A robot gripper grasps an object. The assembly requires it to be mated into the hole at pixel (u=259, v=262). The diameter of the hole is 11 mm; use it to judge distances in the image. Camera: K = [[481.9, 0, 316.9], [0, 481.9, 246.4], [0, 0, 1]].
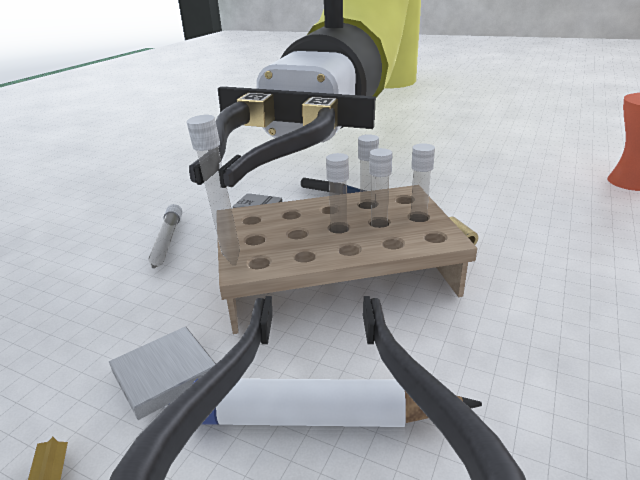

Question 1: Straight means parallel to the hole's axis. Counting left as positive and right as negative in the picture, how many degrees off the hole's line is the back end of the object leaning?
3°
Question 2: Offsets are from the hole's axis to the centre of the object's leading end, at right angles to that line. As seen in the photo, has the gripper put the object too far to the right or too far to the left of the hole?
It has put it too far to the left.
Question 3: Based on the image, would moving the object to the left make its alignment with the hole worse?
Yes
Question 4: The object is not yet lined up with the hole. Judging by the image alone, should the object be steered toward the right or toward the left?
Toward the right
